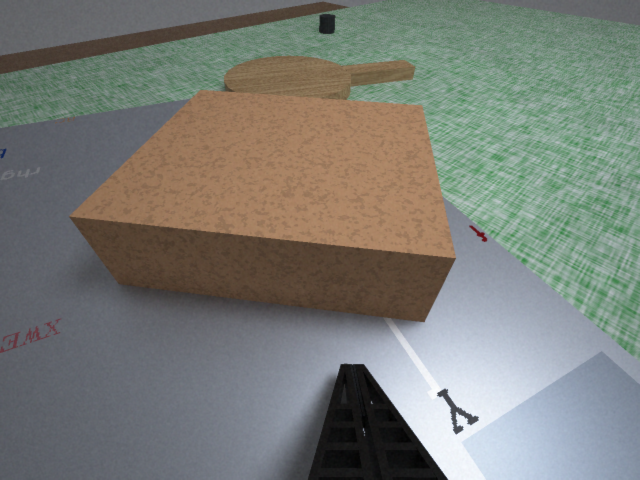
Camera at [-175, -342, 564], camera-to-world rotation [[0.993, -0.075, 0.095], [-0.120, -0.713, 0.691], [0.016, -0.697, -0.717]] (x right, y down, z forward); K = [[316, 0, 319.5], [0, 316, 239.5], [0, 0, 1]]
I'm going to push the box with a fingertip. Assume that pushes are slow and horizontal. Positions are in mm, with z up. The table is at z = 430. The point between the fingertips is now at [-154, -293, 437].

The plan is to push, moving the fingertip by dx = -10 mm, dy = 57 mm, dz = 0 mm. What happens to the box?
It slides along with almost no turn.

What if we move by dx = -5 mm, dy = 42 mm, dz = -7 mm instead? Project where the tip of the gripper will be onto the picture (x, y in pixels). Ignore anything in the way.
[326, 292]

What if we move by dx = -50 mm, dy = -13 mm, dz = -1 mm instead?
[222, 422]

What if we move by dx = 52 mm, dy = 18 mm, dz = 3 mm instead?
[458, 313]

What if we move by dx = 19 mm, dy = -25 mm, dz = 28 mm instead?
[441, 409]

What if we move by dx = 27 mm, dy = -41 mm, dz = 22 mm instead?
[488, 478]
